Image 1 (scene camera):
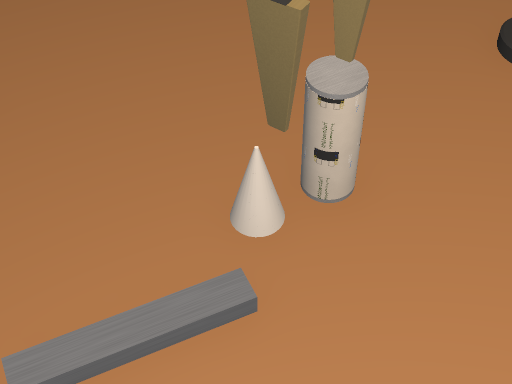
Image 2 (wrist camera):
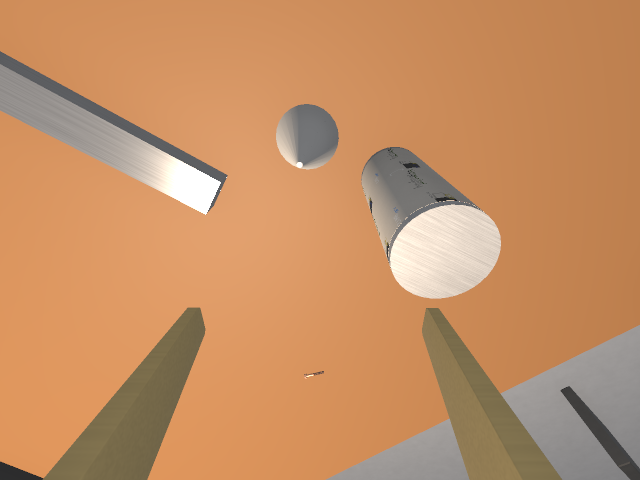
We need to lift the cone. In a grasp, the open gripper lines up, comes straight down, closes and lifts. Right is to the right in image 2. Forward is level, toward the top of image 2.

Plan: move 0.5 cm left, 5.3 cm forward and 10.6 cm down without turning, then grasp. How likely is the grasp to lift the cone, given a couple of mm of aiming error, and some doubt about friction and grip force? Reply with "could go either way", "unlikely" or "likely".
could go either way

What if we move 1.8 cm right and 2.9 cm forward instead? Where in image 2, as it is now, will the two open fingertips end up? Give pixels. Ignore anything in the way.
[235, 260] and [482, 260]

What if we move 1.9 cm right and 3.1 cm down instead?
[261, 277] and [443, 277]
